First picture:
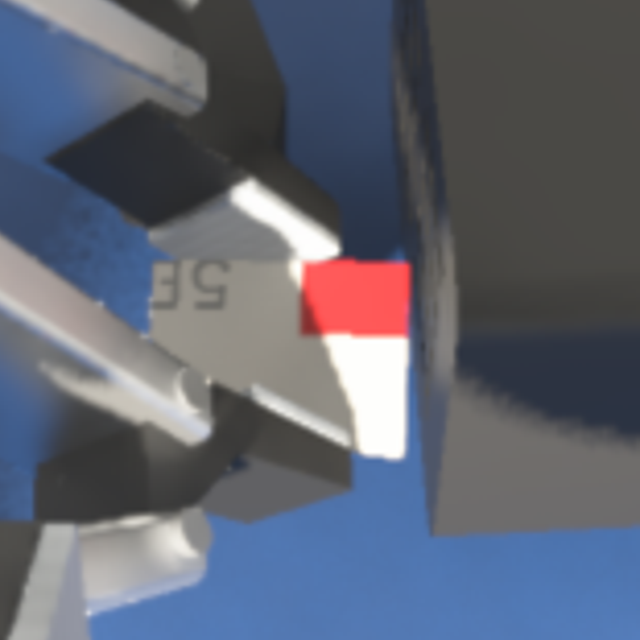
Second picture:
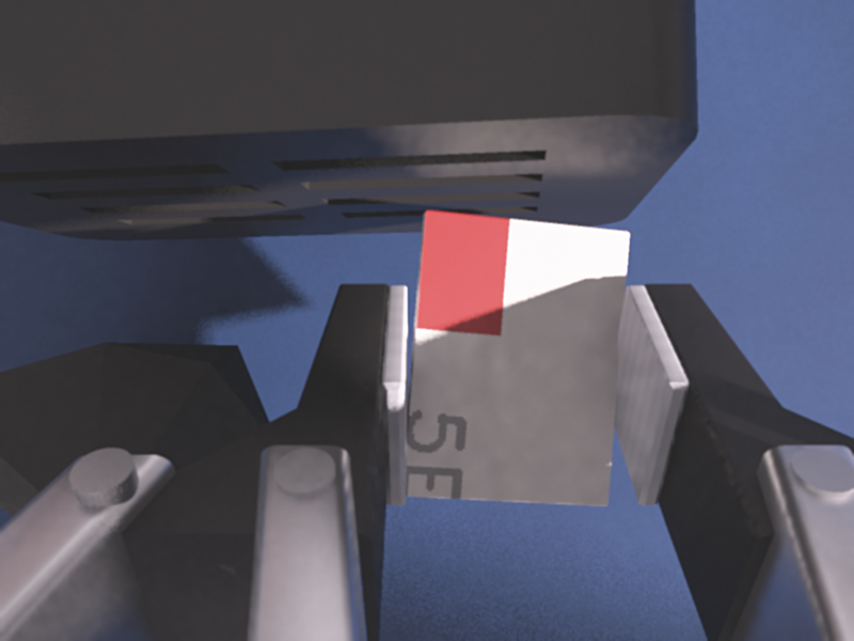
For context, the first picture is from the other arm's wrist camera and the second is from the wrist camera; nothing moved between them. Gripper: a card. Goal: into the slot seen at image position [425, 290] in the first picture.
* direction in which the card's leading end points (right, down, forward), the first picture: [1.00, 0.03, -0.05]
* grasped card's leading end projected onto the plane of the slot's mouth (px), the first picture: x=433, y=358
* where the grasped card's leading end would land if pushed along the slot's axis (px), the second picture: x=527, y=192
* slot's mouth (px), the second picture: x=430, y=198
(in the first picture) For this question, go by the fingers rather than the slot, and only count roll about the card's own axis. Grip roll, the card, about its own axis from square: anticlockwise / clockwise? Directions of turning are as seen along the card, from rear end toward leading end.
clockwise
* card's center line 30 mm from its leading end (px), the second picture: x=506, y=482
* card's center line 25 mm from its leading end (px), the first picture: x=205, y=354
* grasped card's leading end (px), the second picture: x=527, y=222
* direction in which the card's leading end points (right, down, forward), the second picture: [0.08, -1.00, 0.02]
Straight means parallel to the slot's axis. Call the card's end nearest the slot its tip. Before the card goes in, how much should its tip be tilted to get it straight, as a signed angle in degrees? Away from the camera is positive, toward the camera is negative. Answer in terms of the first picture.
+3.6°
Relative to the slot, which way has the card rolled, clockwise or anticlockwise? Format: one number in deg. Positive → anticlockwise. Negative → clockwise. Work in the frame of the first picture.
-15.9
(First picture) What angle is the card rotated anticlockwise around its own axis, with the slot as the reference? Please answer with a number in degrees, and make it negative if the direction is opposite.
-15.9
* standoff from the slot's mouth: 3.4 mm
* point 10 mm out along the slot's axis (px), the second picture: x=431, y=282
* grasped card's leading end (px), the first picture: x=405, y=359
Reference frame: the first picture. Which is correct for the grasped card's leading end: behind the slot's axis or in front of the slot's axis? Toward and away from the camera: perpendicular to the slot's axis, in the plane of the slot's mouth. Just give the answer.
in front
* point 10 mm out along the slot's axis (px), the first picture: x=347, y=294
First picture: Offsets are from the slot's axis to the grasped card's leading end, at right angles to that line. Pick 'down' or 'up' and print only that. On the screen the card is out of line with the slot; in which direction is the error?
down
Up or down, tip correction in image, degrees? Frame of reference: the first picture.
Up 4.1°
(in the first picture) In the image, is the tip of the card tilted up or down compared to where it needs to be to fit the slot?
down
